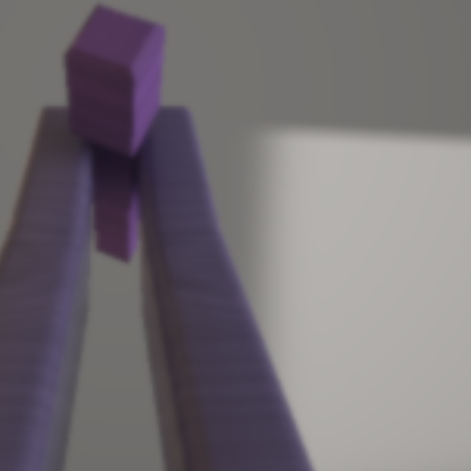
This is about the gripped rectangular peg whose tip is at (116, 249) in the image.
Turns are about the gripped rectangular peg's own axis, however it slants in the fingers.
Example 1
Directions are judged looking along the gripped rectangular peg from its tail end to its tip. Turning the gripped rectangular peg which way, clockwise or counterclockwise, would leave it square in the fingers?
counterclockwise
